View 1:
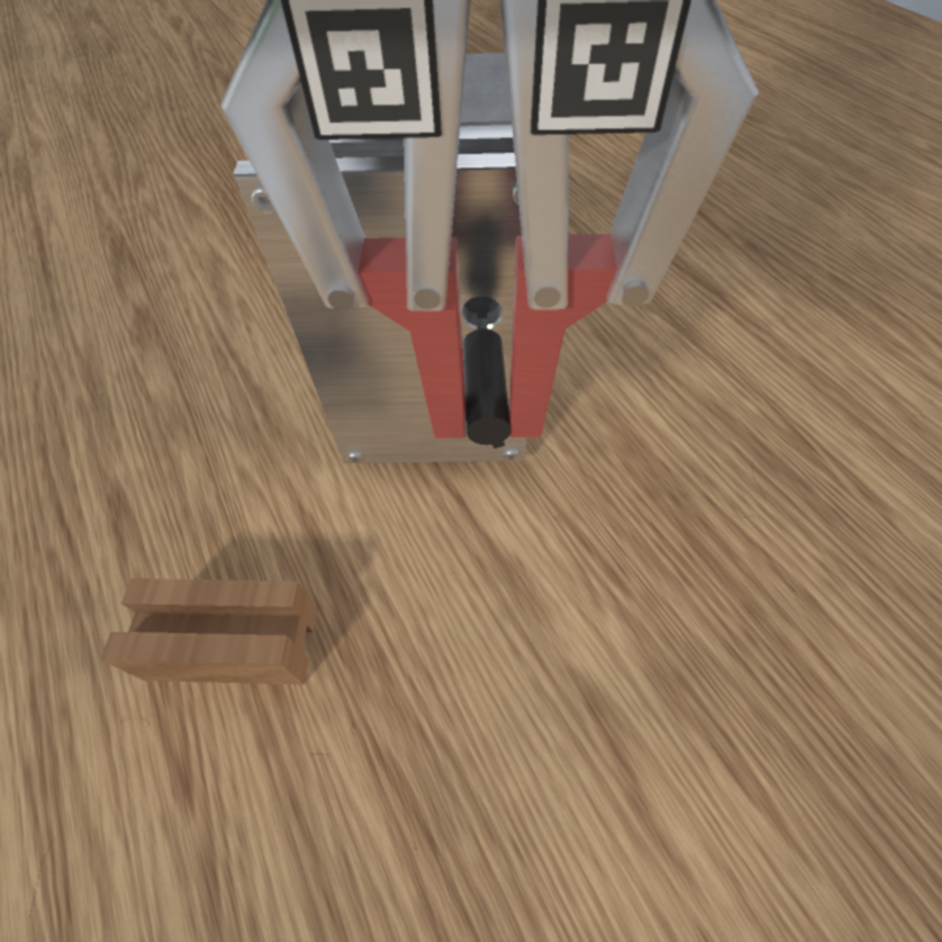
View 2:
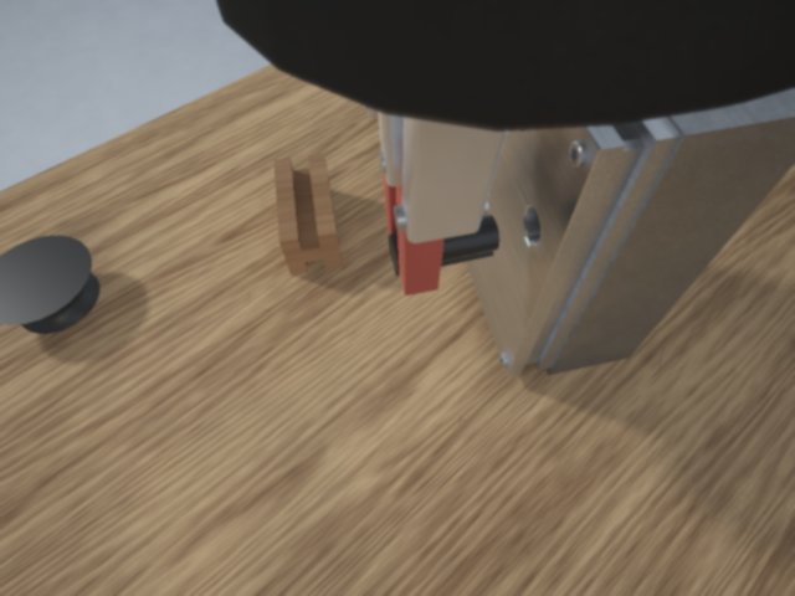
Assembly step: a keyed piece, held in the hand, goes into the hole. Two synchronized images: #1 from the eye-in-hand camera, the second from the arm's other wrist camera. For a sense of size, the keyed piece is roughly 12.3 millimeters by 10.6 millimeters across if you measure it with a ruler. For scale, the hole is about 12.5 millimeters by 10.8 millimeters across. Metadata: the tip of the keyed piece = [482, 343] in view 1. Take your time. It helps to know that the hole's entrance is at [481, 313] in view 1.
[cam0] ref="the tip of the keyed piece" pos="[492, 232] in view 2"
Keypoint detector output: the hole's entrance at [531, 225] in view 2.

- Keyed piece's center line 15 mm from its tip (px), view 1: [485, 385]
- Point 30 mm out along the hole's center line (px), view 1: [483, 396]
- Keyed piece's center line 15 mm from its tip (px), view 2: [442, 242]
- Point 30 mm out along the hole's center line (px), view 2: [431, 243]
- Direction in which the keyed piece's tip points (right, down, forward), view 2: [0.97, -0.21, 0.13]
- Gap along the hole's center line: 12.0 mm
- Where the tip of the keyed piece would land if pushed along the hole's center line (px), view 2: [531, 225]
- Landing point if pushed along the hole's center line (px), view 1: [481, 312]
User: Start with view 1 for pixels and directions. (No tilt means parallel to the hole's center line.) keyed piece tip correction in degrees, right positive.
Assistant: 2
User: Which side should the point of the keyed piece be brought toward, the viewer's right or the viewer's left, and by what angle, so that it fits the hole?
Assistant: The viewer's right, 2°
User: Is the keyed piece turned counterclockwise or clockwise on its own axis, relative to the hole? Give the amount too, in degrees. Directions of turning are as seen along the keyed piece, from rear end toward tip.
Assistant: 22° counterclockwise
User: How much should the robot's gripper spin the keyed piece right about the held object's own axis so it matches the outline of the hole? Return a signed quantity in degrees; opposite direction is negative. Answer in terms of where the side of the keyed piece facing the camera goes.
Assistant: 22
